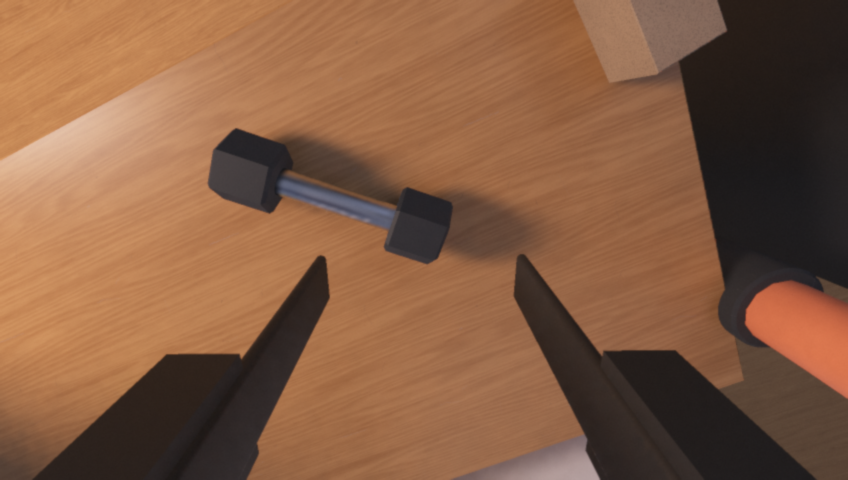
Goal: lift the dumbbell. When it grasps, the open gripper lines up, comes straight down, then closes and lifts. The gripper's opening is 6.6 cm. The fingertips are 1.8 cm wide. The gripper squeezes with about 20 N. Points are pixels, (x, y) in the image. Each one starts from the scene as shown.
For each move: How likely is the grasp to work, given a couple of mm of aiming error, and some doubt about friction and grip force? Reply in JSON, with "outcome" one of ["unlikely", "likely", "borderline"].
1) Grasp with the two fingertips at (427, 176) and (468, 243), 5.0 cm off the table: {"outcome": "unlikely"}
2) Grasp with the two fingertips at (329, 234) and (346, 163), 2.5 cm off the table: {"outcome": "borderline"}
